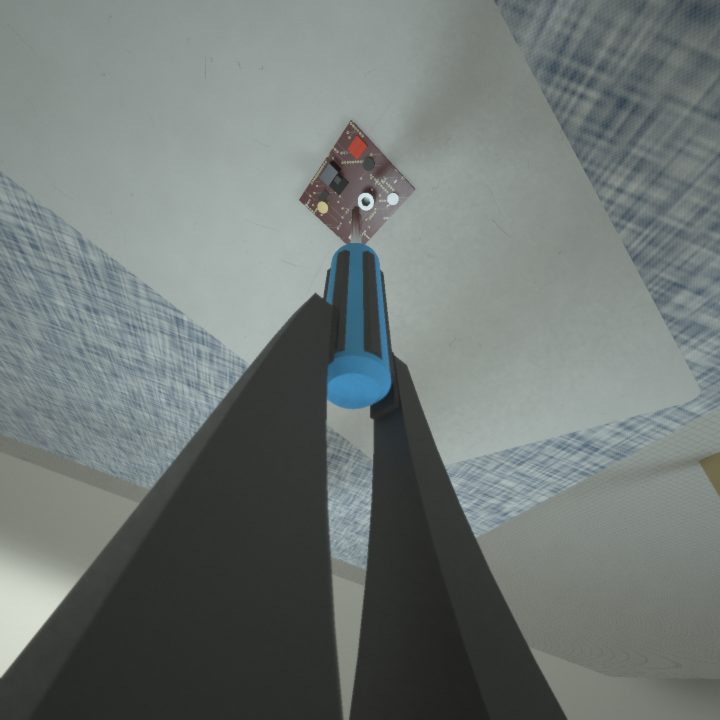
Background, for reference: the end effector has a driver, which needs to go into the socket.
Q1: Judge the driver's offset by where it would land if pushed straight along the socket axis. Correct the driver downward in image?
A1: Yes
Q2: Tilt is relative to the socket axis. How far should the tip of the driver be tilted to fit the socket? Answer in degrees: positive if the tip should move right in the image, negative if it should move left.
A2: +13°
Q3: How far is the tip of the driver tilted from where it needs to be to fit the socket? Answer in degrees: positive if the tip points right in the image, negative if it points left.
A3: -13°
